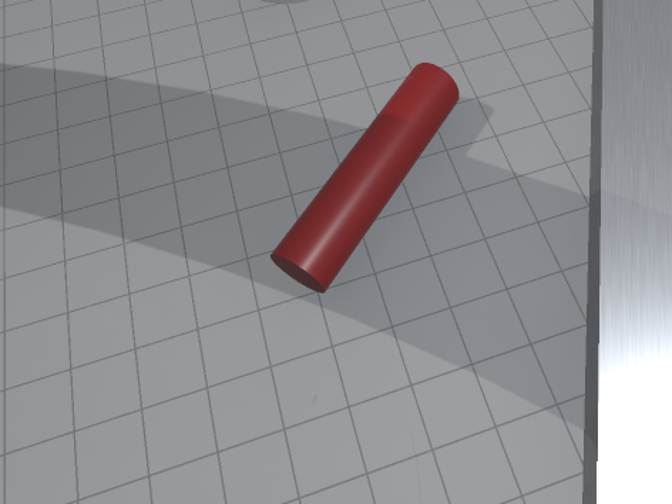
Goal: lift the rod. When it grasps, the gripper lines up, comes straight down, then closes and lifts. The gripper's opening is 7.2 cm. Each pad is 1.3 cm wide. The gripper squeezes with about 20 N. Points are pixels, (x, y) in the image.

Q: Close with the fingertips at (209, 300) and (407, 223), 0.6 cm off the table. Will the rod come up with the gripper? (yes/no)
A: no
